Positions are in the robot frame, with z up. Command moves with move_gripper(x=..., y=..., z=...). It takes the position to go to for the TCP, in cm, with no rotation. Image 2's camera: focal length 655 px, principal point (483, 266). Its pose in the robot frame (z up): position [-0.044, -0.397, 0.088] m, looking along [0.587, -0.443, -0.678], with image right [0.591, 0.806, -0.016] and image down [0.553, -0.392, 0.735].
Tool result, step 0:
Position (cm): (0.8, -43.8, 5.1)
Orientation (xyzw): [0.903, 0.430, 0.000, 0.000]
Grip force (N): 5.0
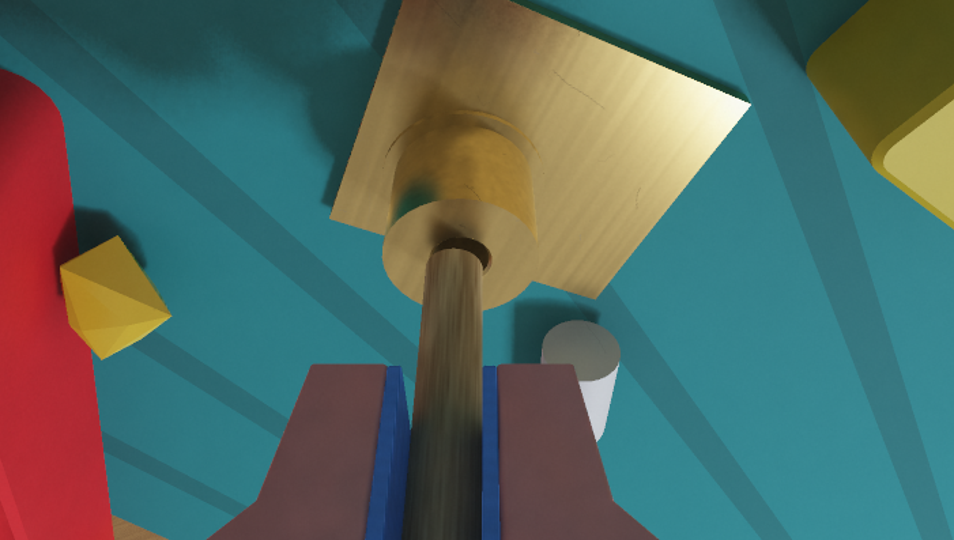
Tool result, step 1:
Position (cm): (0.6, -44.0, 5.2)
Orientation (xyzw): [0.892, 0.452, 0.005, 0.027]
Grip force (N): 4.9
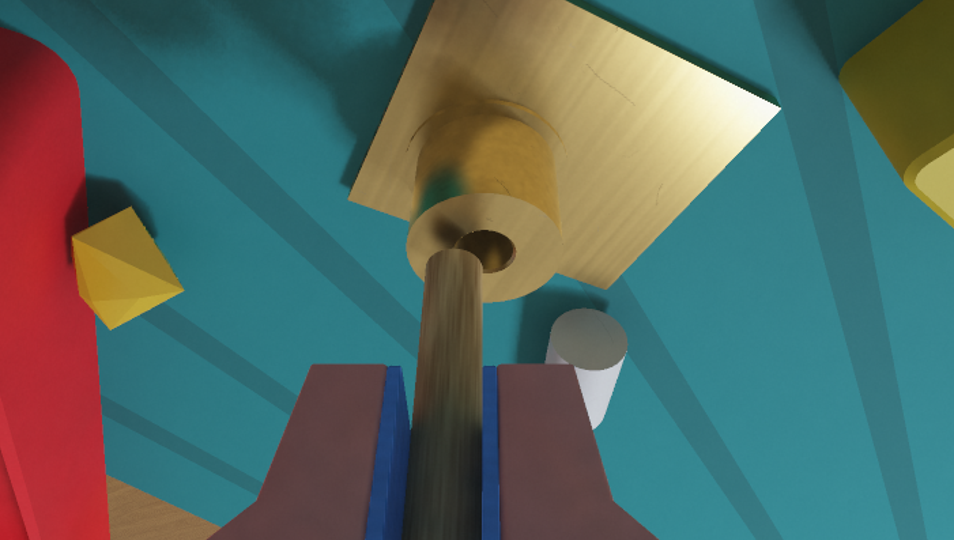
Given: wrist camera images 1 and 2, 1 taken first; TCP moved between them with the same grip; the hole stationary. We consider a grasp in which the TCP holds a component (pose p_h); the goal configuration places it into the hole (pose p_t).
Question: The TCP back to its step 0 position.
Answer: move_gripper(x=0.8, y=-43.8, z=5.1)
